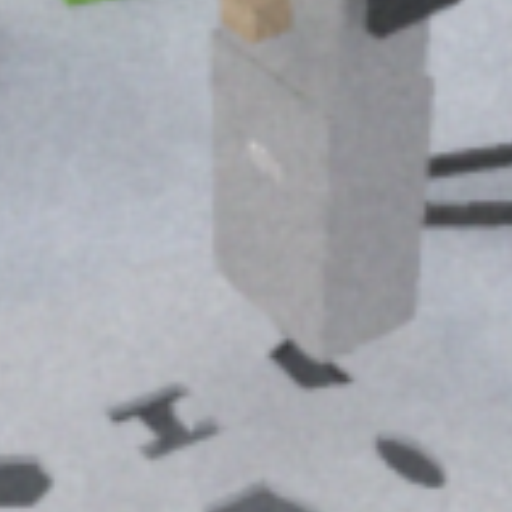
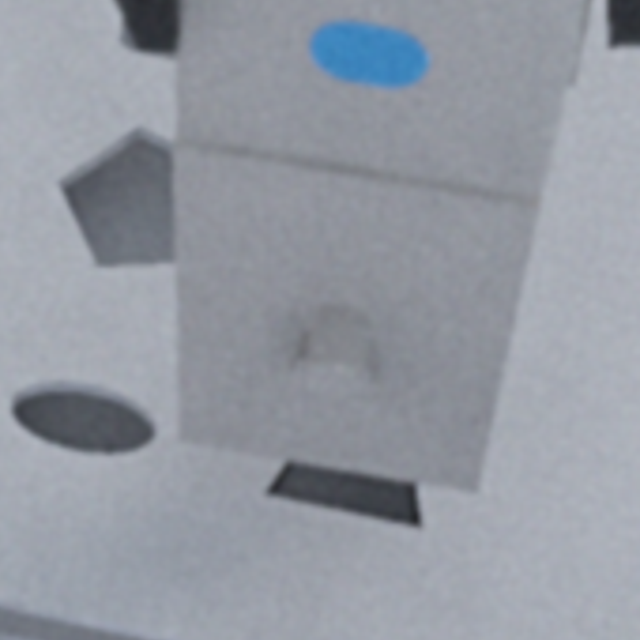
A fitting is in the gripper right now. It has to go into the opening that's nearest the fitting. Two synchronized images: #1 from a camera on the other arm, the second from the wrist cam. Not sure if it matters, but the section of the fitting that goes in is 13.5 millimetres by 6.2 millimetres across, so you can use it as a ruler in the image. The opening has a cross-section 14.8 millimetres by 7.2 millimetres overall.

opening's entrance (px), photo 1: [305, 364]
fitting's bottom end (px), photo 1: [311, 338]
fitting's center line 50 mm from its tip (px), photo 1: [320, 57]
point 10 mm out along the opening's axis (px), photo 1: [308, 312]
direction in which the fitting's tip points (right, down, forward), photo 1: [0.03, 0.75, 0.66]
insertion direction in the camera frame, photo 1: [0.01, 0.79, 0.61]
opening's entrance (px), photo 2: [351, 476]
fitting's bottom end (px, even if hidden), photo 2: [339, 435]
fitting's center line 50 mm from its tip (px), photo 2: [374, 89]
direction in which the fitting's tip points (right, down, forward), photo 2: [-0.06, 0.47, 0.88]
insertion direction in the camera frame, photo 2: [-0.09, 0.42, 0.90]
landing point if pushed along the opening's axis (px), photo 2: [333, 467]
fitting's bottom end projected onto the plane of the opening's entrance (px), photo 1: [309, 371]

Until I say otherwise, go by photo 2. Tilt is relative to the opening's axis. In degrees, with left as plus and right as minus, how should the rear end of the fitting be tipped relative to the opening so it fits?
-2.0°

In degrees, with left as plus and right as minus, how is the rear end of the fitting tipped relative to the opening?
+2.0°

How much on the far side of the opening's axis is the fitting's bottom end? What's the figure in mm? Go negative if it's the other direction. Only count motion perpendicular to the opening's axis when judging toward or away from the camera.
1

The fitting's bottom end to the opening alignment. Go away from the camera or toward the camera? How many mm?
toward, 1 mm

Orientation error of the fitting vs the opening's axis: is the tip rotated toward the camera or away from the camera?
toward

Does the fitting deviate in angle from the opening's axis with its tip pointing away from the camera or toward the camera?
toward

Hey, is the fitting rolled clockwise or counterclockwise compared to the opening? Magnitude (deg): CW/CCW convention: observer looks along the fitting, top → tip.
counterclockwise, 1.7 deg
